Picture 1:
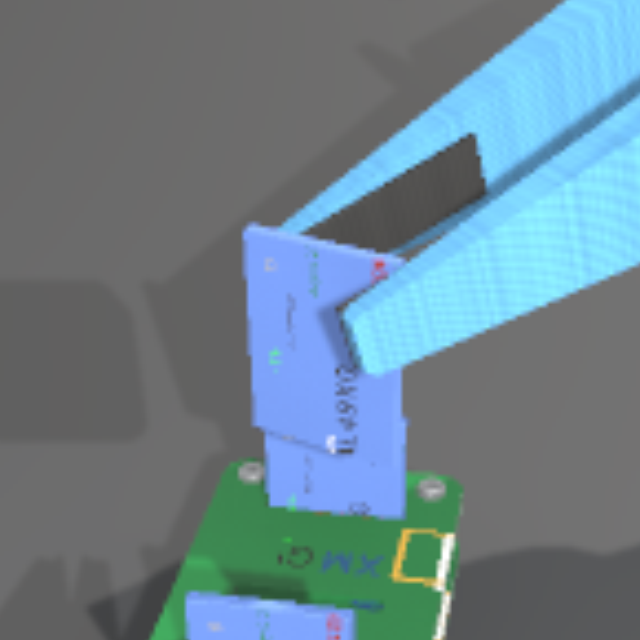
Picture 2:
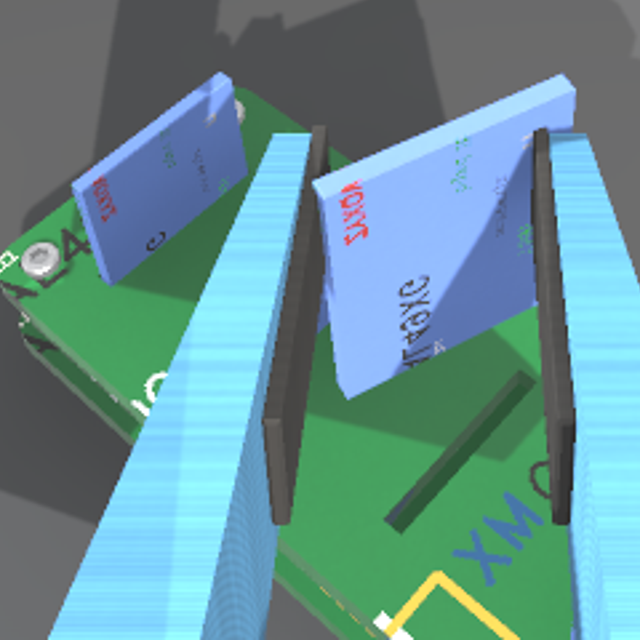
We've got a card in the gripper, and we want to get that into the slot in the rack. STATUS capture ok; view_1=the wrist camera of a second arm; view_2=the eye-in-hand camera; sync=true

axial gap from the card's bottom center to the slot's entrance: 29.0 mm
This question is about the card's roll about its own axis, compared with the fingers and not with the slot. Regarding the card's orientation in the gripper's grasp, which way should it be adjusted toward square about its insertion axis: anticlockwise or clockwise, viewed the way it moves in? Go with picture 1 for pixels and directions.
Clockwise
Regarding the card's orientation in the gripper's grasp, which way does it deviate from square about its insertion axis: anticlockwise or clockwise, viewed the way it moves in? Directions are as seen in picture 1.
Anticlockwise
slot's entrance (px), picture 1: (307, 597)
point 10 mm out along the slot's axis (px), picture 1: (306, 548)
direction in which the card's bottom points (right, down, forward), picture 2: [0.00, 0.71, 0.70]
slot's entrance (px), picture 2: (463, 448)
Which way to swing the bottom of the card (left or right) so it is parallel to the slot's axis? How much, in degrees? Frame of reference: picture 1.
0.0 degrees
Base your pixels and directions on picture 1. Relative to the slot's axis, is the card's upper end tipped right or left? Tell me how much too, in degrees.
0.0 degrees
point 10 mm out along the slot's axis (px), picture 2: (463, 405)
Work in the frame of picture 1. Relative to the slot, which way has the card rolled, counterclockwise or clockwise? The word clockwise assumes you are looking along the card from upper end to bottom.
clockwise
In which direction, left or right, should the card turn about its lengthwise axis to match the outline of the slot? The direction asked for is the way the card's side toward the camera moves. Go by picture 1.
right
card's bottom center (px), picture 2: (450, 338)
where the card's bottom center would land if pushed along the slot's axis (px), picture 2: (452, 473)
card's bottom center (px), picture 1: (325, 445)
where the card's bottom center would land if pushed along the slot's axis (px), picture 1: (327, 595)
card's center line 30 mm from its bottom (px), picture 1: (321, 257)
